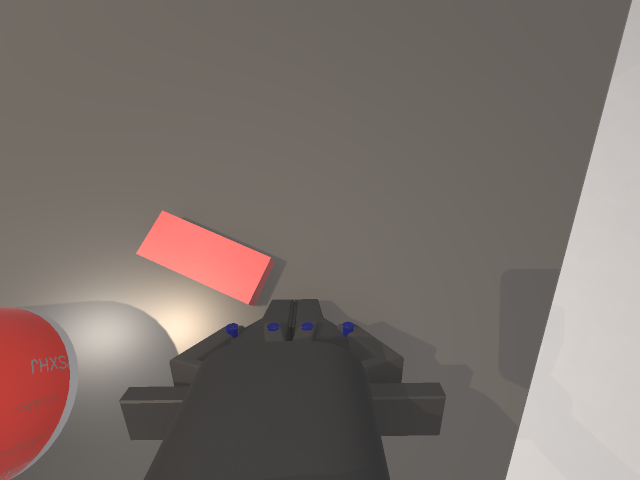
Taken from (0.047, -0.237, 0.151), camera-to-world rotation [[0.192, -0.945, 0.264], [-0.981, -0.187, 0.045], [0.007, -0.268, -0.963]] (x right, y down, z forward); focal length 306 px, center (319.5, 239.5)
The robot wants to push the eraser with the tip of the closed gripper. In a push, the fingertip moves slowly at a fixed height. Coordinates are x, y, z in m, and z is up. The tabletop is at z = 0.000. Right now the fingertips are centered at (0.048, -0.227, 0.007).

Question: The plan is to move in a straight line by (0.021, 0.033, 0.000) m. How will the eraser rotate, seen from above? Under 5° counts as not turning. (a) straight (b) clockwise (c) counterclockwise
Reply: c
